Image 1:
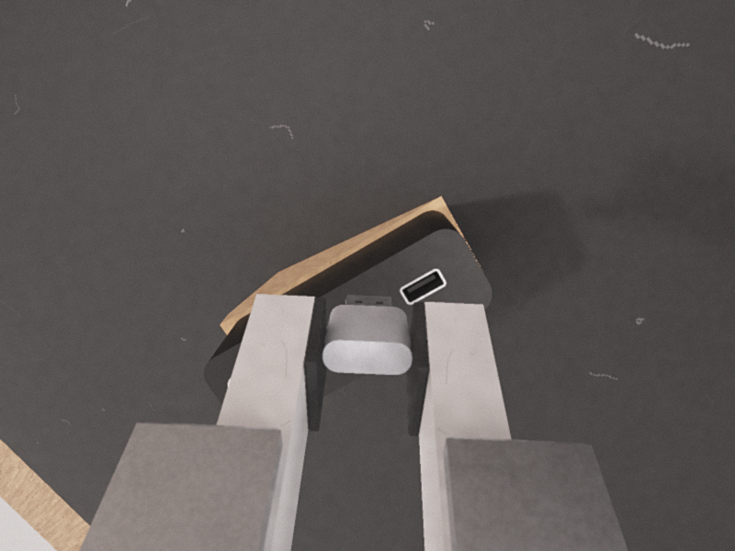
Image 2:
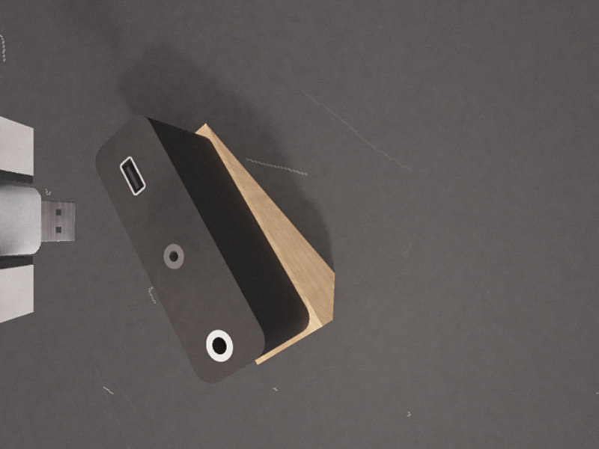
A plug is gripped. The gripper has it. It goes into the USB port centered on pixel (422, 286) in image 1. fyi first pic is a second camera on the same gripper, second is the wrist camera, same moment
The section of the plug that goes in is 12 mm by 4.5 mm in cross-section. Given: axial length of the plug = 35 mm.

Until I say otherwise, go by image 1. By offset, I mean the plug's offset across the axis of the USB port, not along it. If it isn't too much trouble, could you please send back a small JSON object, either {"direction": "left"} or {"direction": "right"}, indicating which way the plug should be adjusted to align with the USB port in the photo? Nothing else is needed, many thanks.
{"direction": "right"}

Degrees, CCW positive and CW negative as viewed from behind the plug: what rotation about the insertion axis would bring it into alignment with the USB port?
33°

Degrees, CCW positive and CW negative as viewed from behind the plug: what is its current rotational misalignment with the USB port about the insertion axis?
-33°

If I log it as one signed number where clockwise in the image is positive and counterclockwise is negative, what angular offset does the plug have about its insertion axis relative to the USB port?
33°

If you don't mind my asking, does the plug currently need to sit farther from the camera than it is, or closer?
farther

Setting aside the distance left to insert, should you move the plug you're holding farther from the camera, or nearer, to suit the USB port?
Farther
